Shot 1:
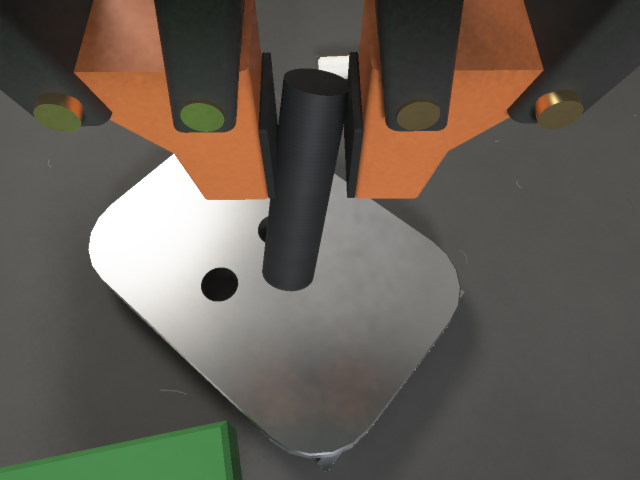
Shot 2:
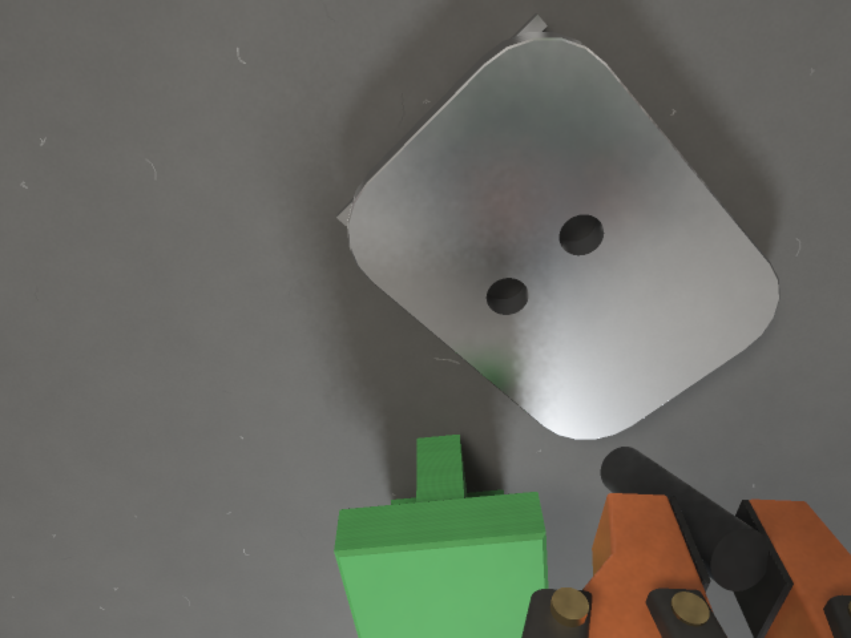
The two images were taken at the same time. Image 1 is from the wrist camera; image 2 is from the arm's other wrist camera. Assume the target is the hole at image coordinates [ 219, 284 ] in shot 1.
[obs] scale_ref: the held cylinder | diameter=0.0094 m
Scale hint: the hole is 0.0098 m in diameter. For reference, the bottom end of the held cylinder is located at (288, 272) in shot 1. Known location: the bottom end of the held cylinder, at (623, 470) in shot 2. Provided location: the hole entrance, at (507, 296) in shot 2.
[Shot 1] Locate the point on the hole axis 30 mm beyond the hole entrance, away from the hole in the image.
(196, 228)
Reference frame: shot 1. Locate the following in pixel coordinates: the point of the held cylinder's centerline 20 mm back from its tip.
(302, 179)
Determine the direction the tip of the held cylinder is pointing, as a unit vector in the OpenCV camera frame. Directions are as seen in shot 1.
[-0.15, 0.78, 0.61]
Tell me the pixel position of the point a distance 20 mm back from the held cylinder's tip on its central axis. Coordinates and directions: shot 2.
(679, 513)
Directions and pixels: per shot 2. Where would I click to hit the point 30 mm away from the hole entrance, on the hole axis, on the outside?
(524, 372)
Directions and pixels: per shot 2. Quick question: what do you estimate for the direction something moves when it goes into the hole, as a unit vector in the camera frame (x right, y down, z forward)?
[-0.01, -0.52, 0.86]
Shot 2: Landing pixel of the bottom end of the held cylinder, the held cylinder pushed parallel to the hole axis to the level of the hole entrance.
(581, 354)
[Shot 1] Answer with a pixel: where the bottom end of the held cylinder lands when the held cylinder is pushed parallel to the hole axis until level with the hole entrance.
(295, 338)
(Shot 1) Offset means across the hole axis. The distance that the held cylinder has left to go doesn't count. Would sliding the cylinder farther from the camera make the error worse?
No
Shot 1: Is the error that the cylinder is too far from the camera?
No
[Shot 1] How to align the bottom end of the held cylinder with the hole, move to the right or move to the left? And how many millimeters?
left, 15 mm
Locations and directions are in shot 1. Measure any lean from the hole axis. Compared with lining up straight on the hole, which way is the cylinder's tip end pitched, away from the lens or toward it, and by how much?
Toward the lens, 20°
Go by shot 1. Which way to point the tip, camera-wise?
Away from the camera.
